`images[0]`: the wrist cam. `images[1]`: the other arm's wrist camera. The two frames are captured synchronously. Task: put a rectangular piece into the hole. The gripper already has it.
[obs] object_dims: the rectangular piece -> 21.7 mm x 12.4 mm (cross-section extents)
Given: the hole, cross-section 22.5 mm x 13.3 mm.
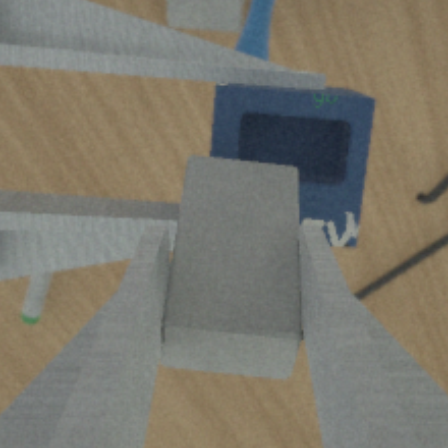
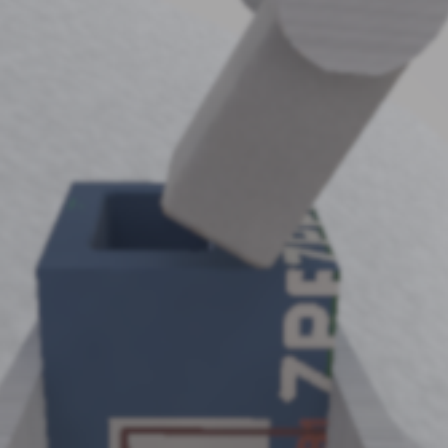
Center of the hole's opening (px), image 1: (293, 149)
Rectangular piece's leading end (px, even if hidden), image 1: (240, 182)
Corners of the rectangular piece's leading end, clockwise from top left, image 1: (191, 155), (295, 167), (286, 207), (187, 196)
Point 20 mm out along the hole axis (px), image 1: (303, 166)
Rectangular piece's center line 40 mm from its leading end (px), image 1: (228, 348)
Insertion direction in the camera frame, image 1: [-0.01, -0.24, 0.97]
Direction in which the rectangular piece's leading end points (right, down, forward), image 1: [0.05, -0.69, 0.72]
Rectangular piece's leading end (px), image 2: (214, 210)
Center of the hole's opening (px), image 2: (154, 217)
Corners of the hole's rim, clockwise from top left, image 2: (106, 190), (208, 190), (211, 250), (88, 249)
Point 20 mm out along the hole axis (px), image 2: (152, 42)
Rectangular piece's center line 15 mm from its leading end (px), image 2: (292, 87)
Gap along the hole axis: 4.2 mm
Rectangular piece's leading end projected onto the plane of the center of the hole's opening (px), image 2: (213, 247)
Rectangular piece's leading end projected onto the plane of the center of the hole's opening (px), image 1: (239, 178)
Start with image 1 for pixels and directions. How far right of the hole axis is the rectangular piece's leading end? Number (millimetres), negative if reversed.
-10.9
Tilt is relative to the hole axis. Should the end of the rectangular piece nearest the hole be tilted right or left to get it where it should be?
left
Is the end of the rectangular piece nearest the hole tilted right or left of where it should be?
right
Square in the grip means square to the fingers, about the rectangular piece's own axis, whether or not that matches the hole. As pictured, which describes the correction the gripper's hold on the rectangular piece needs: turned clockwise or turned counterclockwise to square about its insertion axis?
It needs to be turned counterclockwise.
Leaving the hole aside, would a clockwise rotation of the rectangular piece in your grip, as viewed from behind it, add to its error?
Yes
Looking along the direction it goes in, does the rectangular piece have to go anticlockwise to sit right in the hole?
Yes
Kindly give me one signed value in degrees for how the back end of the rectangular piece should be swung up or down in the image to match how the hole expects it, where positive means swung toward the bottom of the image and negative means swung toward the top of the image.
-30°
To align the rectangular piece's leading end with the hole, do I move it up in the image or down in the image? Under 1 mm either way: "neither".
Up
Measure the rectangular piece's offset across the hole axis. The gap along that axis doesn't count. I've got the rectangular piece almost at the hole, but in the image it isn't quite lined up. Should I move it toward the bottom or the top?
top
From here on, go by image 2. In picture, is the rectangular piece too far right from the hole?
Yes
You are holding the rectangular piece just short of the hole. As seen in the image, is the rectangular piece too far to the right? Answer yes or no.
Yes
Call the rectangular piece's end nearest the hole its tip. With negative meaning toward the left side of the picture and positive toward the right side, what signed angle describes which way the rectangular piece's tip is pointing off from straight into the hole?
-30°
